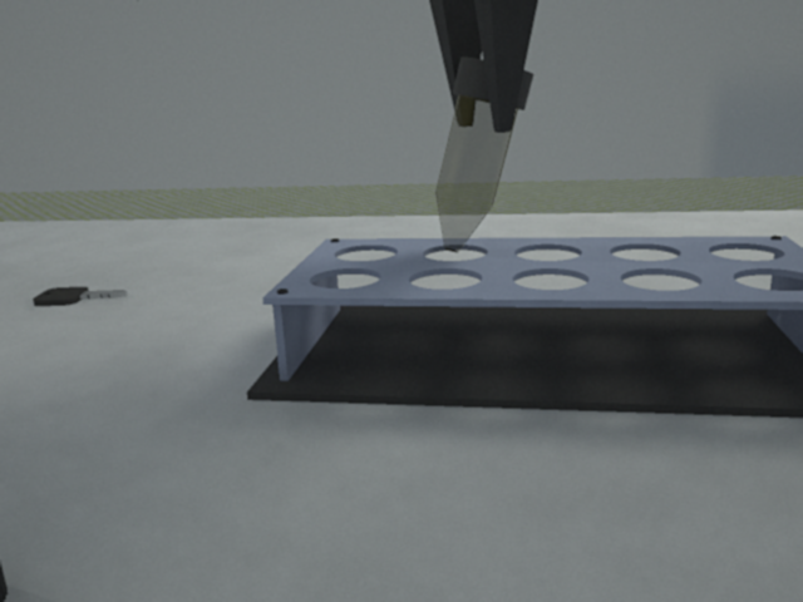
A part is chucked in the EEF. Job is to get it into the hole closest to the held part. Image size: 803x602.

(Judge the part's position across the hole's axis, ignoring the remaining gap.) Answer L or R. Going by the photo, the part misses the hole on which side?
L
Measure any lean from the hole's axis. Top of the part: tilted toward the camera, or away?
Away
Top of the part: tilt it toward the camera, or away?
Toward
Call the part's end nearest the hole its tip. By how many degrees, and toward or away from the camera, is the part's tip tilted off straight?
4.9 degrees, toward the camera.
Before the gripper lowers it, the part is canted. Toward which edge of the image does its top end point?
Right
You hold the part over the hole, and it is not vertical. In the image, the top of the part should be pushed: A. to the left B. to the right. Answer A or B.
A
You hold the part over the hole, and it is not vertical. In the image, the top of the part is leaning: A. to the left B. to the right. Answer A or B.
B
